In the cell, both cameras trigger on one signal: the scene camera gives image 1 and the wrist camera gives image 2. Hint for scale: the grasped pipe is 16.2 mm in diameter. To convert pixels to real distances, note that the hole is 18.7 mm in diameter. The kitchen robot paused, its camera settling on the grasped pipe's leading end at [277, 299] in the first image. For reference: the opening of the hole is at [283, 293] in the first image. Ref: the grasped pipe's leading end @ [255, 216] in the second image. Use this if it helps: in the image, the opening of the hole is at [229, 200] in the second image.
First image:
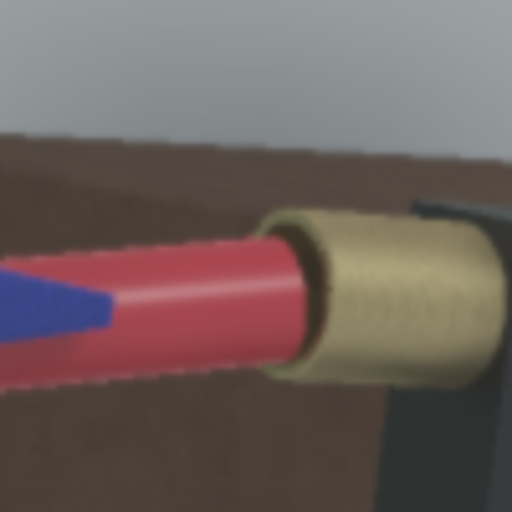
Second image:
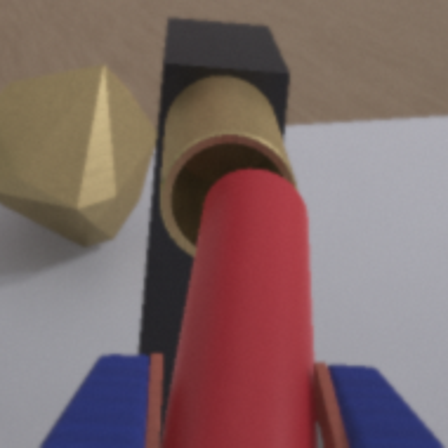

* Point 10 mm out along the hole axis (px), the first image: [219, 289]
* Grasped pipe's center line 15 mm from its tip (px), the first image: [170, 309]
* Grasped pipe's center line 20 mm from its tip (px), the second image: [248, 319]
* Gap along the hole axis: 3.5 mm
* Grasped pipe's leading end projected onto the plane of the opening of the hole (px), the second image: [253, 205]
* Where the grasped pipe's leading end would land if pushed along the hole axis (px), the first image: [300, 301]
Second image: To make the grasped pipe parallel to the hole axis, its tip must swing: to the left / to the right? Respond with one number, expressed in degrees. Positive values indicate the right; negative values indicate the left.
-9
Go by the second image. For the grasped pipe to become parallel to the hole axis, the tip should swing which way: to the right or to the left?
Left
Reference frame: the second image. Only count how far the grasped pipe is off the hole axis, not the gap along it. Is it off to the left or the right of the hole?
right
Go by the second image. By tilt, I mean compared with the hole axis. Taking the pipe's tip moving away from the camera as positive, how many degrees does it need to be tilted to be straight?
7°
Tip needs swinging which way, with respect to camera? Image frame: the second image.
Away from the camera.
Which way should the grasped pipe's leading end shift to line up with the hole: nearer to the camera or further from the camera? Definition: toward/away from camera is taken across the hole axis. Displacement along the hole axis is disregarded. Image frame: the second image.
Nearer
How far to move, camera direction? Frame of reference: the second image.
1.3 mm toward the camera.
